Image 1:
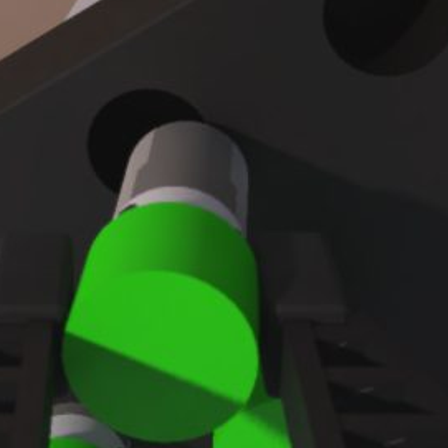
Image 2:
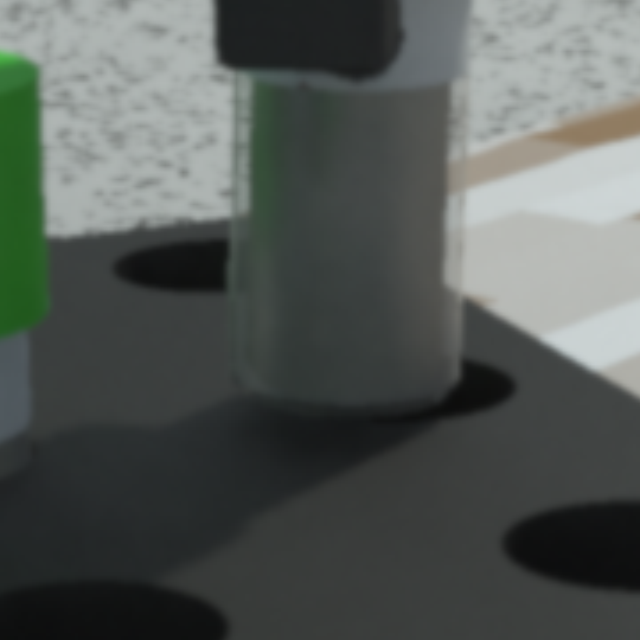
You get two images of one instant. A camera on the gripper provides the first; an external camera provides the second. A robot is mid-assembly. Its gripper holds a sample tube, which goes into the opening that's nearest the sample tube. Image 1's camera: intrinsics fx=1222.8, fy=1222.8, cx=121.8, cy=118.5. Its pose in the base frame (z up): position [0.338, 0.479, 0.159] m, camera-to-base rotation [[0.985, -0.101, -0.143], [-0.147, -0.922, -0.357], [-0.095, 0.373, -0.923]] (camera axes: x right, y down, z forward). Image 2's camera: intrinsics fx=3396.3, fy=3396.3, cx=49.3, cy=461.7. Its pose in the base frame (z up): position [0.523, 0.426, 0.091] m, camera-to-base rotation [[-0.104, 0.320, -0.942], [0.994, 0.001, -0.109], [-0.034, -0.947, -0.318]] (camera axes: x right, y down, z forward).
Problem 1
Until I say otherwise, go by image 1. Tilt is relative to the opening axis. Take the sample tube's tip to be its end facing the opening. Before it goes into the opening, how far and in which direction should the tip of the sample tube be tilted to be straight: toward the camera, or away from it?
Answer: 2° toward the camera

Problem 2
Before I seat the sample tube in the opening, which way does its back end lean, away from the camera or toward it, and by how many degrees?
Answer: Toward the camera, by 2 degrees.

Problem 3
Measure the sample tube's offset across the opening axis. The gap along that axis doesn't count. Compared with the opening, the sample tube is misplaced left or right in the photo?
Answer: Right

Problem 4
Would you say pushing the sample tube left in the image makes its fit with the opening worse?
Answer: No

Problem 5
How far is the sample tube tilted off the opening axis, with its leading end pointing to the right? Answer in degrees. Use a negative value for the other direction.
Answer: 1

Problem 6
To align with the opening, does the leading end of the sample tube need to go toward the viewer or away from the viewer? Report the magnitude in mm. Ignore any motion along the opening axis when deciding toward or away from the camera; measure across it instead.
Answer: toward, 2.1 mm

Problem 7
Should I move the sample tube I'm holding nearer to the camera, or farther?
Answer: I should move it nearer.
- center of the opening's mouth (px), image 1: [149, 147]
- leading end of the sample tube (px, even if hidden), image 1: [187, 174]
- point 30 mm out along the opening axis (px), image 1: [125, 272]
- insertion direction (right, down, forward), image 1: [0.10, -0.37, 0.92]
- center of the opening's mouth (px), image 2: [398, 386]
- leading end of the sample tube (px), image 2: [343, 386]
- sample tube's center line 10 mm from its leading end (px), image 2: [347, 227]
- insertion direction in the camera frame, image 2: [0.03, 0.95, 0.32]
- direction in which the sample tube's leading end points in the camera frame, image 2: [0.00, 0.95, 0.31]
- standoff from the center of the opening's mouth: 1.3 mm
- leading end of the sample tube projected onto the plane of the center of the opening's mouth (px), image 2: [343, 406]
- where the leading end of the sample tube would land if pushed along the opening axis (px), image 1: [188, 169]
